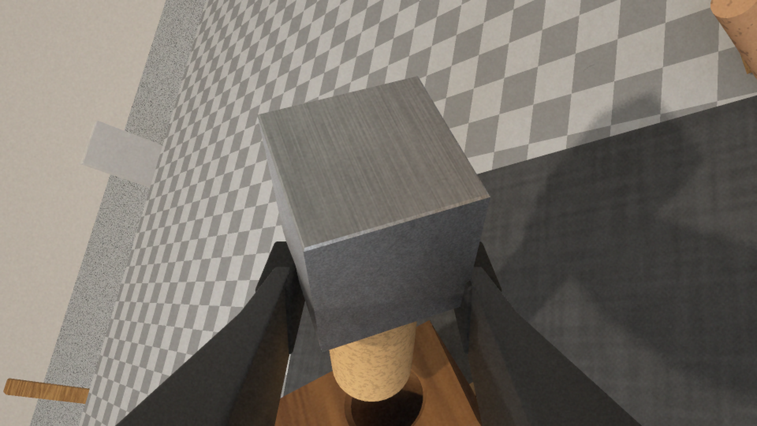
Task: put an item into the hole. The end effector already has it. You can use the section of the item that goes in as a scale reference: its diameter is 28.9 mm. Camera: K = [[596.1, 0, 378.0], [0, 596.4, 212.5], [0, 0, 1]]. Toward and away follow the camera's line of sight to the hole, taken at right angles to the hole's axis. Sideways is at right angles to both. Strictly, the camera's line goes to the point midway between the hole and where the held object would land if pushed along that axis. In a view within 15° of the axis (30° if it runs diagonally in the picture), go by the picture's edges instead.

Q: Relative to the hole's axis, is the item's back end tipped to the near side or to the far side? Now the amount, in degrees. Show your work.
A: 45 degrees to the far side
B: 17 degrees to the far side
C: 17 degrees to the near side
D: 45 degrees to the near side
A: Leading end at [371, 361]
50 mm back along its center line: [370, 294]
If it were straight, that would be at [310, 288]
The difference has a component of 35.8 px to the near side
At about 2.5 px/mm, that's 35.8 / 2.5 = 14.3 mm
Its back end leans asin(14.3 / 50) = 17° that way, so its leading end points to the far side
Answer: C
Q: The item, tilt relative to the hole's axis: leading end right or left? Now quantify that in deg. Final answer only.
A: 14 degrees left
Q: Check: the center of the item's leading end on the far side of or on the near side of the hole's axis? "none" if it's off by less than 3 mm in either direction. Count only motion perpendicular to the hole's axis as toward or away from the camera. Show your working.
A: Leading end at [371, 361], hole at [384, 398]
Gap along the axis ≈ 20.9 mm
Pushed straight in, it lands at [392, 386]
Its miss has a component of 3.5 px to the far side
Scale that way ≈ 2.27 px/mm
Offset = 3.5 / 2.27 = 1.5 mm
Answer: none
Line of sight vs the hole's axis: 32 degrees
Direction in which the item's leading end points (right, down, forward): [0.00, 0.60, 0.80]
